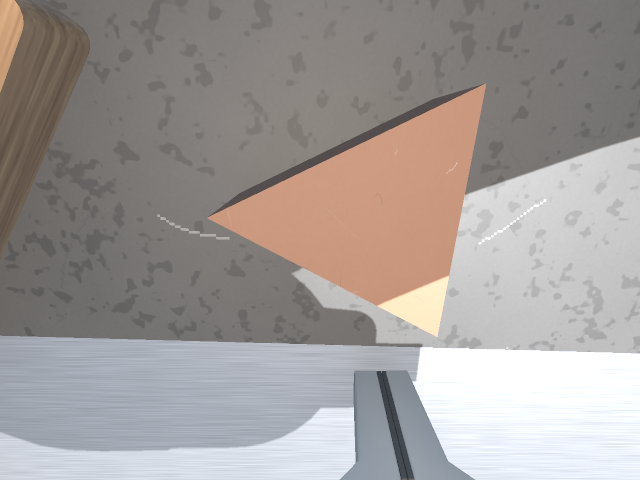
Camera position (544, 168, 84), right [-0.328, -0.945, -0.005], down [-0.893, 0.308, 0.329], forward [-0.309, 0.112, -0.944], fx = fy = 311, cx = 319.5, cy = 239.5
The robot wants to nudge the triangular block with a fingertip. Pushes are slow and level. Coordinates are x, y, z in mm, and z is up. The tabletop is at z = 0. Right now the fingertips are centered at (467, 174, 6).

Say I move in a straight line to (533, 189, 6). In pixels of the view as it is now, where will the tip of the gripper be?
(255, 204)

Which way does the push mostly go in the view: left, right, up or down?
up

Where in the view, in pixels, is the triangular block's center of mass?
(365, 208)

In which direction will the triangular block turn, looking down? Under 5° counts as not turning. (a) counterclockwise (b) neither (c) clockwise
c
